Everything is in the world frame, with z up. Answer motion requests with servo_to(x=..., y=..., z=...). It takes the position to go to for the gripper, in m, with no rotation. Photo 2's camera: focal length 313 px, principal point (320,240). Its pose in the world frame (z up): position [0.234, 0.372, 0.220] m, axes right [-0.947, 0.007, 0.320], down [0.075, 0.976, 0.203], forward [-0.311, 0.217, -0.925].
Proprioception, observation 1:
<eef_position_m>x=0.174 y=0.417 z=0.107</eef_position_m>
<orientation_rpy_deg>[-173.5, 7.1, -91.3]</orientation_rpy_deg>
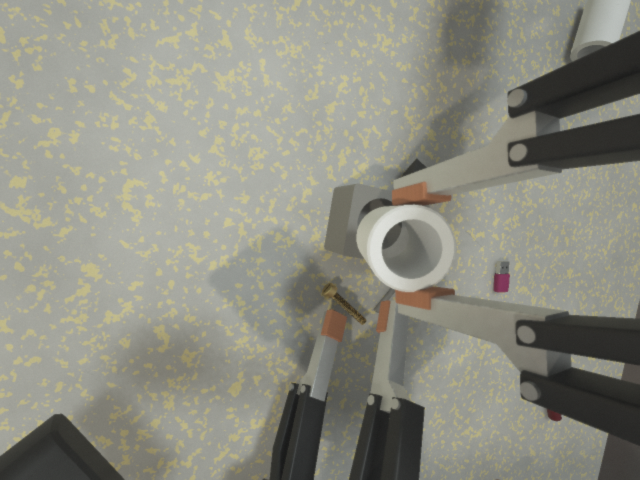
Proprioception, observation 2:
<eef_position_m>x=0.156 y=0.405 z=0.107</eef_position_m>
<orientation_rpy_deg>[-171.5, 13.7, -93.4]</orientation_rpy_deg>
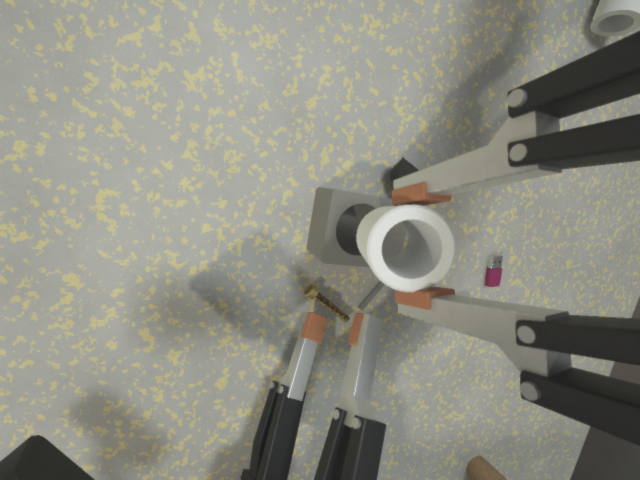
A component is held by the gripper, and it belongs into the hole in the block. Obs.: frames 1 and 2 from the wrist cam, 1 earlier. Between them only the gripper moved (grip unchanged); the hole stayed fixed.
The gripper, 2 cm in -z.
servo_to(x=0.156, y=0.405, z=0.087)

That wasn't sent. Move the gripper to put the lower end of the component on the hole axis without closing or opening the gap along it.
servo_to(x=0.154, y=0.408, z=0.107)

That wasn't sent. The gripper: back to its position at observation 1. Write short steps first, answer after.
Now at x=0.156 y=0.405 z=0.107
Move by x=0.018 y=0.012 z=0.000
x: 0.156 + 0.018 = 0.174
y: 0.405 + 0.012 = 0.417
z: 0.107 + 0.000 = 0.107
=> servo_to(x=0.174, y=0.417, z=0.107)

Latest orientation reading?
[-171.5, 13.7, -93.4]
